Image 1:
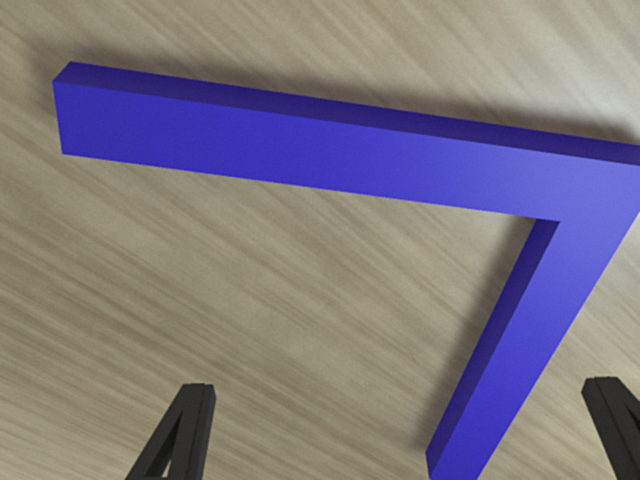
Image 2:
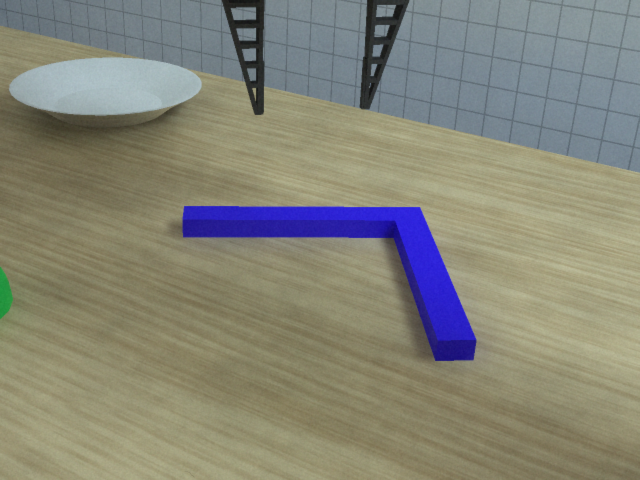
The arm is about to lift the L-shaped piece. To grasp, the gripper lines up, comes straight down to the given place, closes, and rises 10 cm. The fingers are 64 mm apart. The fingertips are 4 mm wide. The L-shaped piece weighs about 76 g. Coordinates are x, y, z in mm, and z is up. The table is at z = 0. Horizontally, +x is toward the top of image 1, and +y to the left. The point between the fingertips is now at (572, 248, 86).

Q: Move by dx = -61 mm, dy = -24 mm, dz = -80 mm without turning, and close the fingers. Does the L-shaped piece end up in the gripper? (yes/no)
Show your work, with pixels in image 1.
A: Open fingertips: (337, 311) and (523, 307)
Their height above the table: 6 mm
Way in: a finger hits the L-shaped piece at (530, 318).
Answer: no
